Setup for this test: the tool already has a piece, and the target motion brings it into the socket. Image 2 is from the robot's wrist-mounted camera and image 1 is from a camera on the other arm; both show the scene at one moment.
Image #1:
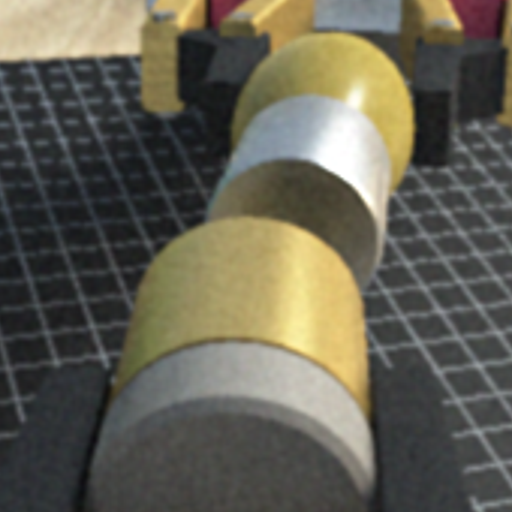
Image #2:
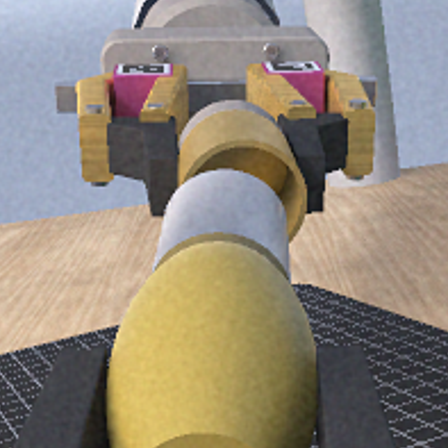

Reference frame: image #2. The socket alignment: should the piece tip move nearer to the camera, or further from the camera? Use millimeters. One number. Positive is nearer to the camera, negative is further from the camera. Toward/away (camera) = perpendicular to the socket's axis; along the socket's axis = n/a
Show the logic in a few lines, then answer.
Image #2: tip at [225, 226], socket at [243, 202]
Image #1: tip at [292, 241], socket at [249, 322]
Let g be the gap along the axis, d the offset away from image #2's camera, and s the offset to the right in image #2
s ≈ -4.3 mm
In image #2 it looks 3.4 mm out along the axis: 0.31 g + 0.95 d + 0.03 s = 3.4
In image #1 it looks 10.6 mm out along the axis: 0.47 g - 0.88 d + 0.07 s = 10.6
Solving: g = 18.7 mm, d = -2.4 mm
Answer: -2.4
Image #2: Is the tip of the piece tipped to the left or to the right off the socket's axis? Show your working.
Tip at [225, 226]
50 mm back along its center line: [214, 367]
If it were straight, that would be at [245, 343]
The difference has a component of 34.9 px to the left
At about 7.21 px/mm, that's 34.9 / 7.21 = 4.8 mm
Its back end leans asin(4.8 / 50) = 6° that way, so its tip points to the right
Answer: Right
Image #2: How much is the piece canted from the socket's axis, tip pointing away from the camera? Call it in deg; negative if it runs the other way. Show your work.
Tip at [225, 226]
50 mm back along its center line: [214, 367]
If it were straight, that would be at [245, 343]
The difference has a component of 18.4 px further from the camera
At about 6.46 px/mm, that's 18.4 / 6.46 = 2.8 mm
Its back end leans asin(2.8 / 50) = 3° that way, so its tip points nearer to the camera
Answer: -3
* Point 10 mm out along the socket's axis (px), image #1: [252, 282]
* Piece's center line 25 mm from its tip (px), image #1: [309, 180]
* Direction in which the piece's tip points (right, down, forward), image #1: [-0.09, 0.37, -0.92]
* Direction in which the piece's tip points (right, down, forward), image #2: [0.01, -0.47, 0.88]
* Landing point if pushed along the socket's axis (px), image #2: [220, 195]
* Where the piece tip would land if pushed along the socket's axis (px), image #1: [289, 309]
